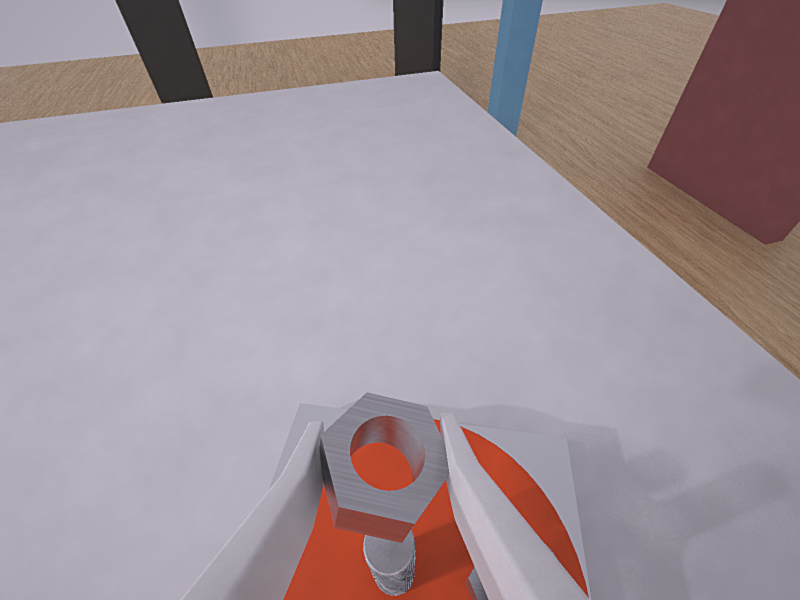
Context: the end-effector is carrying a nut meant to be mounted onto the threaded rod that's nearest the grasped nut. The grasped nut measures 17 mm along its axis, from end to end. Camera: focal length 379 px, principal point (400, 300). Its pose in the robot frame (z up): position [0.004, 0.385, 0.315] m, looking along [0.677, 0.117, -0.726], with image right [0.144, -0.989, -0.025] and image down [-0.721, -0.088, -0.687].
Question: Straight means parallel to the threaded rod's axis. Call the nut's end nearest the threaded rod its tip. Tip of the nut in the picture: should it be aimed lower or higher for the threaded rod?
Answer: higher

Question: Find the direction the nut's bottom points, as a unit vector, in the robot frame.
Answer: [-0.08, 0.20, -0.98]

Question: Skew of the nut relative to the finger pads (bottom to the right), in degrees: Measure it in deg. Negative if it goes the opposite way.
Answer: -12

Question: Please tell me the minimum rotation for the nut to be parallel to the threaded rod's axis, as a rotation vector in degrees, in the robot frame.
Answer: [-11, -4, 0]

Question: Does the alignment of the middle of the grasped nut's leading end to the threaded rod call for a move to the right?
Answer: Yes

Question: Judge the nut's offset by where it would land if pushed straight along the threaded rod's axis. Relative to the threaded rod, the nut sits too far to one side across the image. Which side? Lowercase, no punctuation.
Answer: left

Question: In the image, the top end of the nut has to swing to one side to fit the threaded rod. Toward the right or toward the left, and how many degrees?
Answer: Toward the left, 12°

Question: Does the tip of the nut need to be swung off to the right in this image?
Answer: Yes.

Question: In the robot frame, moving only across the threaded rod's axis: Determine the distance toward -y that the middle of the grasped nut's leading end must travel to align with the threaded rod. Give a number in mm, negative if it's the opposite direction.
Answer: 2.2

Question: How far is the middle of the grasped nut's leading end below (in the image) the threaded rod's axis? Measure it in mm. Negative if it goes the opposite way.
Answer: -8.5

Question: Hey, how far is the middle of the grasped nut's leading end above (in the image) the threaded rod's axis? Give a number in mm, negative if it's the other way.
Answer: 8.5
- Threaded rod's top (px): (388, 543)
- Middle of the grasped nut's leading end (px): (379, 475)
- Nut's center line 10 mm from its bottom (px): (384, 461)
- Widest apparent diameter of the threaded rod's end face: 57 px
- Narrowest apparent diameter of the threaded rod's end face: 48 px
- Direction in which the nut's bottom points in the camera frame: [-0.18, 0.71, 0.68]
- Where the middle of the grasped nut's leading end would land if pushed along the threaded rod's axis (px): (386, 518)
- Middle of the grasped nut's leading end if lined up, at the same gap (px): (381, 506)
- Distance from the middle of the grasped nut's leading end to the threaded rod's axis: 8.6 mm
